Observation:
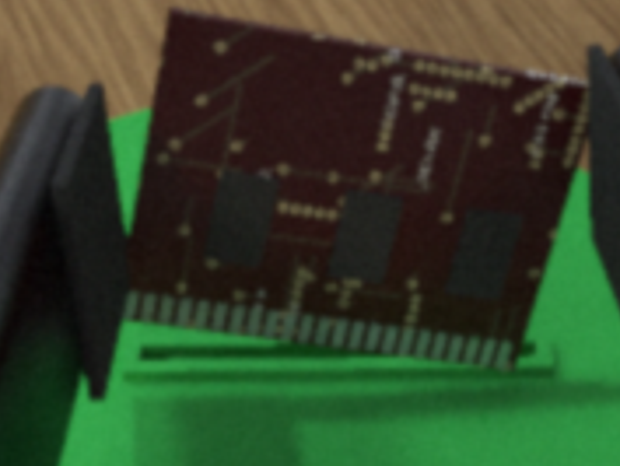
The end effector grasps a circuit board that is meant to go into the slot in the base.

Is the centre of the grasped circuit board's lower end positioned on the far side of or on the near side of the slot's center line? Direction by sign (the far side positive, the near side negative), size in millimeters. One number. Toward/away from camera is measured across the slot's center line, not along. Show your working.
Bottom at (320, 343), slot at (341, 350)
Gap along the axis ≈ 6.0 mm
Pushed straight in, it lands at (319, 378)
Its miss has a component of 27.3 px to the near side
Scale that way ≈ 6.15 px/mm
Offset = 27.3 / 6.15 = 4.4 mm
Final answer: -4.4

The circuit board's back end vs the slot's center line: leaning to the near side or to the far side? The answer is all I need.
far side

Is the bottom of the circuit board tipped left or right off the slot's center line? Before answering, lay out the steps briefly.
Bottom at (320, 343)
30 mm back along its center line: (376, 113)
If it were straight, that would be at (323, 143)
The difference has a component of 53.6 px right
At about 9.42 px/mm, that's 53.6 / 9.42 = 5.7 mm
Its back end leans asin(5.7 / 30) = 11° that way, so its bottom points left
Final answer: left

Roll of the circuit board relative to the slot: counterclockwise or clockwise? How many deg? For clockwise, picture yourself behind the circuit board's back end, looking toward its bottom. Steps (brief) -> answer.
Across its bottom, its midline runs from (117, 317) to (509, 367)
Matched to the slot, that would run from (118, 313) to (510, 371)
So it's rolled about 2° counterclockwise
Final answer: counterclockwise, 2°

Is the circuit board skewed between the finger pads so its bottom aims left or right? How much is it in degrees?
left, 17°
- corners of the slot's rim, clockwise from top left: (140, 345), (536, 341), (538, 356), (138, 360)
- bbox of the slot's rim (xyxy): [138, 341, 538, 360]
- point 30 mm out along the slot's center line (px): (346, 161)
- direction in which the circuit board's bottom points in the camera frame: [-0.25, 0.88, 0.40]
